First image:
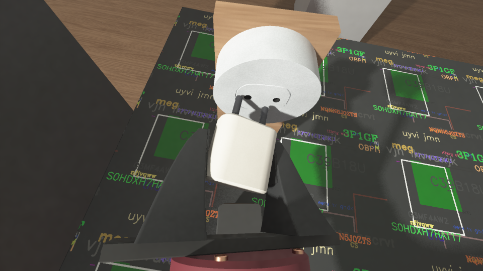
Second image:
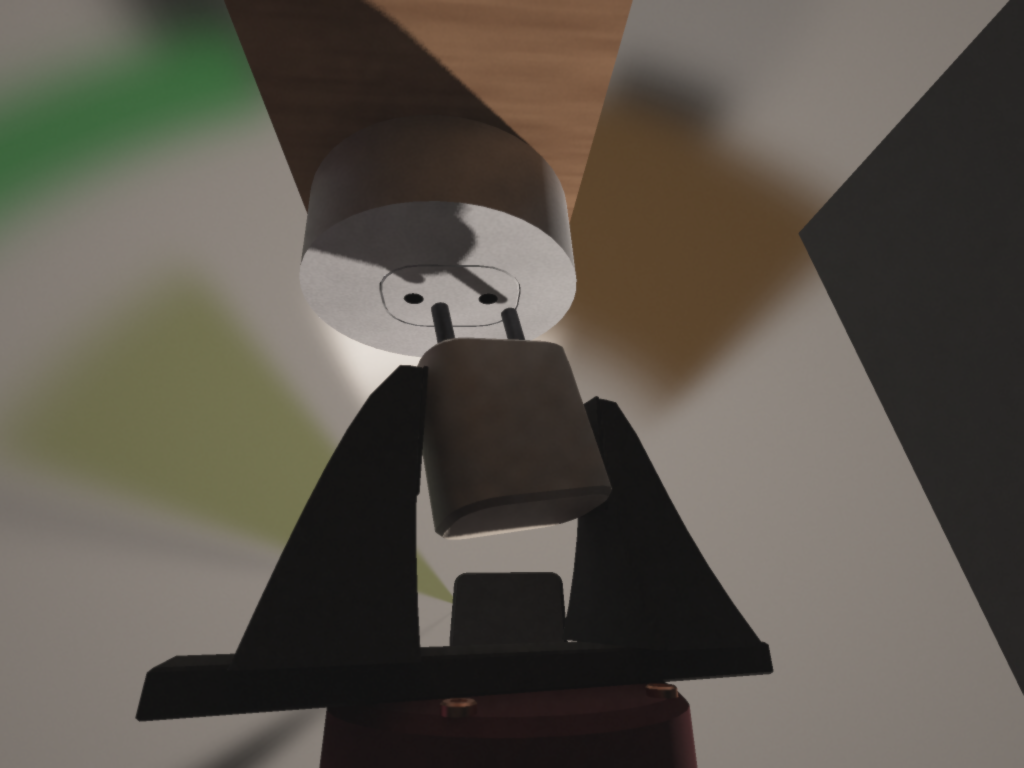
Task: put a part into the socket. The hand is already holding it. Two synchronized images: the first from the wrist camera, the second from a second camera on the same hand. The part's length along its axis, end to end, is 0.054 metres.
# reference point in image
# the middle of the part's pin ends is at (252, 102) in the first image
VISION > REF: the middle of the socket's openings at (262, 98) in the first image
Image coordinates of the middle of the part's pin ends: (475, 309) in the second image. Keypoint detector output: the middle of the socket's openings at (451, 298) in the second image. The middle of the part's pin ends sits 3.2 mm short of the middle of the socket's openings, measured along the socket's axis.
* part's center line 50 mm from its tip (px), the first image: (234, 178)
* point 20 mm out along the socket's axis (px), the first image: (262, 125)
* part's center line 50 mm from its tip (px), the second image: (521, 497)
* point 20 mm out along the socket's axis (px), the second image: (451, 369)
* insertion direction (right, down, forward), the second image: [-0.06, -0.92, 0.40]
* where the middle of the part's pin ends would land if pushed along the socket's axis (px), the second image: (474, 298)
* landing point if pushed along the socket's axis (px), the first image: (253, 98)

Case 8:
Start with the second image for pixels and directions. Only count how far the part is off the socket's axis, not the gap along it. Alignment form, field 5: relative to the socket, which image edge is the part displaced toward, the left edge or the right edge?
Right edge

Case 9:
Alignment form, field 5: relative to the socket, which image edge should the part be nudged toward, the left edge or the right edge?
Left edge

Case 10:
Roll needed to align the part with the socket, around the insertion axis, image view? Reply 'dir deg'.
ccw 18

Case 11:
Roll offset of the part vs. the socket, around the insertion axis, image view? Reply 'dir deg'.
cw 18

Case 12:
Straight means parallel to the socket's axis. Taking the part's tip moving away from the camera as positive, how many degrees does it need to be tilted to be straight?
-6°

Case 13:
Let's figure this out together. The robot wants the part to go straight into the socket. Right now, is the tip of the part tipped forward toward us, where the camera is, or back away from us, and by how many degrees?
Back away from us, 6 degrees.

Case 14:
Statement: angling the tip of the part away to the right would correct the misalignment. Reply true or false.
true

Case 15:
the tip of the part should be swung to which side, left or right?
right

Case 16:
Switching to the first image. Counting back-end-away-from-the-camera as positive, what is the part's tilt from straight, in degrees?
4 degrees

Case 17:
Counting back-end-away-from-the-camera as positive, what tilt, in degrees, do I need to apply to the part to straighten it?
-4 degrees
